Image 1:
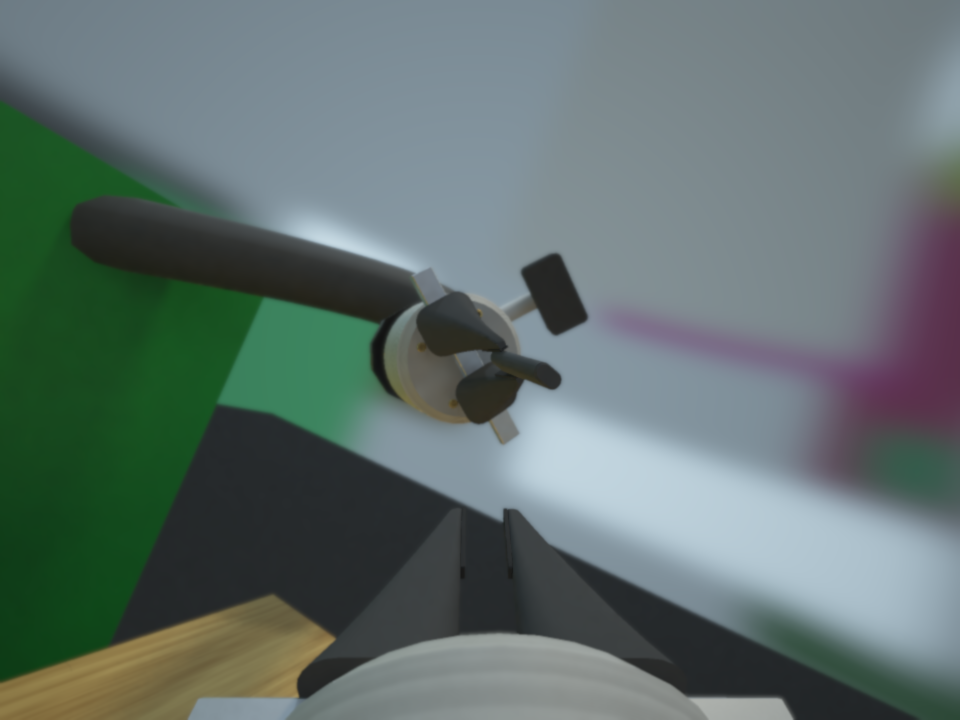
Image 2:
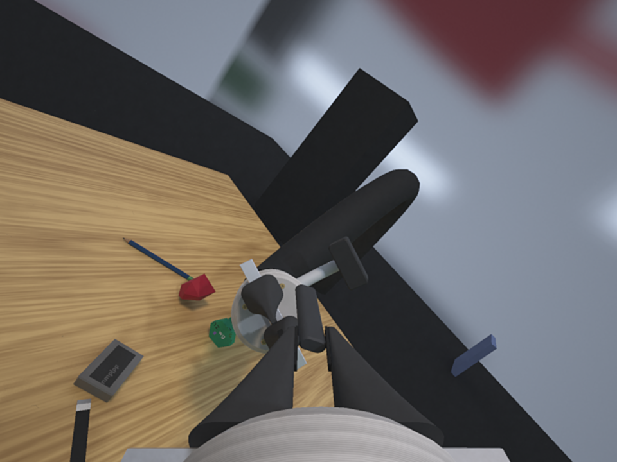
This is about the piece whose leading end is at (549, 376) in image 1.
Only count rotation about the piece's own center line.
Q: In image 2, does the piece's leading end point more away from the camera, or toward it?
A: away

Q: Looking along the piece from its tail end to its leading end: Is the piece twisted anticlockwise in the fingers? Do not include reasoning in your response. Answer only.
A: no

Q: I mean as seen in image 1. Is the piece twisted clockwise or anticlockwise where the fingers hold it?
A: anticlockwise

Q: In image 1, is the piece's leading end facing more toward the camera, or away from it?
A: toward
